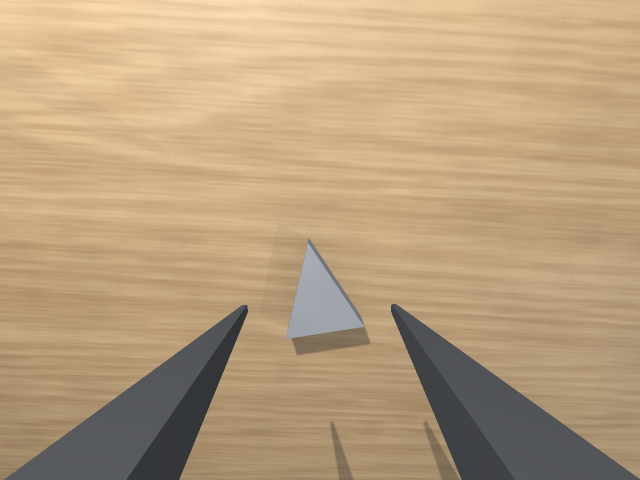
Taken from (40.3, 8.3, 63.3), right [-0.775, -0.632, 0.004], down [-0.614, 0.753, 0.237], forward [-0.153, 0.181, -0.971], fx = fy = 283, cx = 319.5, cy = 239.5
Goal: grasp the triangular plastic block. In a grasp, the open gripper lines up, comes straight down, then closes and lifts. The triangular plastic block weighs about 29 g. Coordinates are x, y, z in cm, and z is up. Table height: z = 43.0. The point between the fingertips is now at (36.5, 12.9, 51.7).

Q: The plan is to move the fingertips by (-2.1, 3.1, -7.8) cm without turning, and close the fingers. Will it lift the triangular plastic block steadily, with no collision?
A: Yes

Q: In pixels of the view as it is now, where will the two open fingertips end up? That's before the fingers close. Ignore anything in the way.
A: (272, 304) and (358, 304)

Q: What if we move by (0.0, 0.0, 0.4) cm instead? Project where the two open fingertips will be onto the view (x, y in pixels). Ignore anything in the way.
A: (245, 312) and (393, 311)

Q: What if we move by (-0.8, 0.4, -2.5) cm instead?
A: (265, 300) and (384, 300)
